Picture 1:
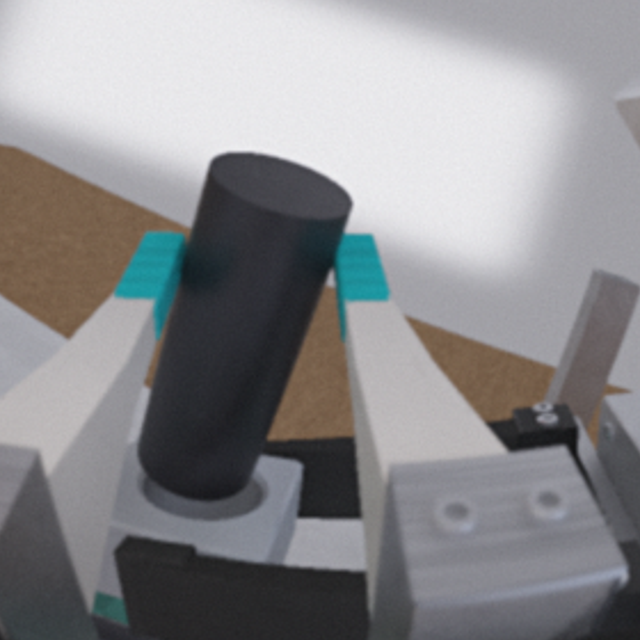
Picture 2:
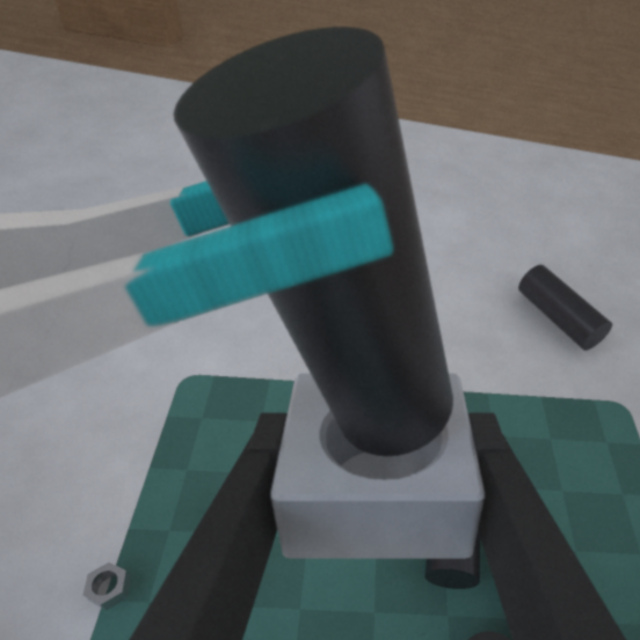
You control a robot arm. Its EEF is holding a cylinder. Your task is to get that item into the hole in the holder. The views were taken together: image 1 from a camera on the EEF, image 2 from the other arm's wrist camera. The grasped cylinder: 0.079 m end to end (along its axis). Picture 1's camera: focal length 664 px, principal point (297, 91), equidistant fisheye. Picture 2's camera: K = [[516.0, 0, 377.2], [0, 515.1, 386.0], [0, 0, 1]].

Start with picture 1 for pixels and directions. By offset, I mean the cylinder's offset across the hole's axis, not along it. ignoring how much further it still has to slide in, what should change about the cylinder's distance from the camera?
make it closer

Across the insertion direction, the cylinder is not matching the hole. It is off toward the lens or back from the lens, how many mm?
Back from the lens, 3 mm.

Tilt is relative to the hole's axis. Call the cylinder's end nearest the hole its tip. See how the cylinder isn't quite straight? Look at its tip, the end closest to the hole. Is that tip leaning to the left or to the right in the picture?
Left

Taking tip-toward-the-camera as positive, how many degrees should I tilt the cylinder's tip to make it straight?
16.9 degrees

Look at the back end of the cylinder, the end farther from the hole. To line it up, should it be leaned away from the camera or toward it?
Away
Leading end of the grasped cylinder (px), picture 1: (195, 456)
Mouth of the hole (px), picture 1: (202, 484)
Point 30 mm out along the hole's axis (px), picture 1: (209, 379)
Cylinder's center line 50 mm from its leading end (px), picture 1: (244, 300)
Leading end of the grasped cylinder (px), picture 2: (394, 404)
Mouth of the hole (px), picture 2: (383, 431)
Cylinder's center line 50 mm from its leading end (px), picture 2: (337, 246)
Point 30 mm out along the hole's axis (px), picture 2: (384, 331)
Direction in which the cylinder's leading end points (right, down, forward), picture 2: [0.23, 0.59, 0.78]
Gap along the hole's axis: 6 mm
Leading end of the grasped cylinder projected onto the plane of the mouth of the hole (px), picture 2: (393, 423)
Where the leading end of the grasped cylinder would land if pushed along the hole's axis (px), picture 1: (194, 477)

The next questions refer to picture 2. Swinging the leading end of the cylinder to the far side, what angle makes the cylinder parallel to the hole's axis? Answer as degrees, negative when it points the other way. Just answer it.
-14.8

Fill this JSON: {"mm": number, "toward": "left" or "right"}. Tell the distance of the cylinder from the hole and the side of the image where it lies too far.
{"mm": 3, "toward": "right"}

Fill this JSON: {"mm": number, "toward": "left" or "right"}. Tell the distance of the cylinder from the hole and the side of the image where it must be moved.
{"mm": 3, "toward": "left"}
